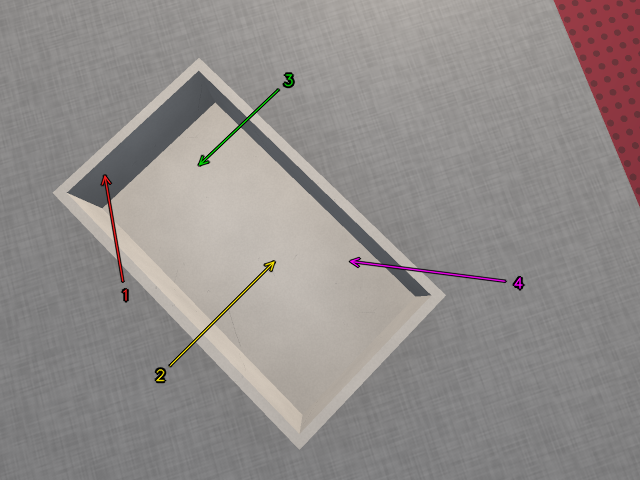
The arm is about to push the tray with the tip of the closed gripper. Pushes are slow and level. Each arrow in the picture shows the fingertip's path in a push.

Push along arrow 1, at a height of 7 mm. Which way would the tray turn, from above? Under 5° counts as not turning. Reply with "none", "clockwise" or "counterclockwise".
clockwise
